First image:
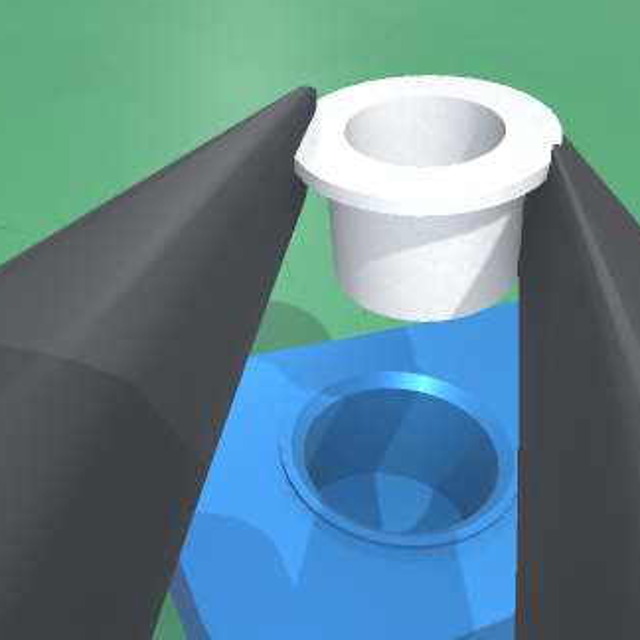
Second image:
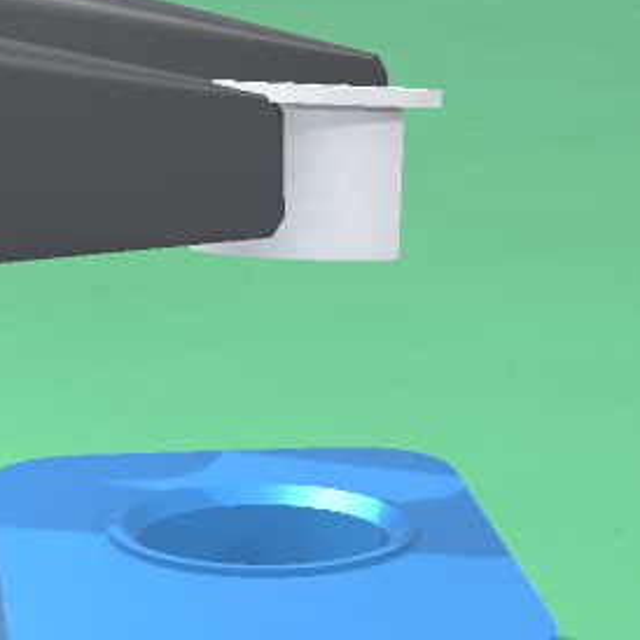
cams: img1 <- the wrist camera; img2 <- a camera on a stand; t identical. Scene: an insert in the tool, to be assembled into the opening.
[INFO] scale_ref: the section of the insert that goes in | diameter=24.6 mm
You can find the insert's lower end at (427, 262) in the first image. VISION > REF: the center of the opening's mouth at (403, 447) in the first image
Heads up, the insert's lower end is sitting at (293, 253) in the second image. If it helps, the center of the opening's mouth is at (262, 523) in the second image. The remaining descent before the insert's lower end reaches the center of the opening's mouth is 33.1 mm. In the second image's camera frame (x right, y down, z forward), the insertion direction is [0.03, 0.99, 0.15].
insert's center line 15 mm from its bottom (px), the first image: (425, 164)
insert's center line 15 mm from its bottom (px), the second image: (298, 126)
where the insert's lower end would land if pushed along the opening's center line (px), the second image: (296, 523)
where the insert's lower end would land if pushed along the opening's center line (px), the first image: (395, 428)

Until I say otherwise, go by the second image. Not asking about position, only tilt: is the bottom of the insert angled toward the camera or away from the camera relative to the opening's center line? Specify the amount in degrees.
9 degrees toward

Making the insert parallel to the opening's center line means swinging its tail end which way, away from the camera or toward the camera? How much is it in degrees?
9 degrees toward

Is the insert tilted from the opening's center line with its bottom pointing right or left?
left

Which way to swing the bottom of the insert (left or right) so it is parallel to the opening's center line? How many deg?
3 degrees right
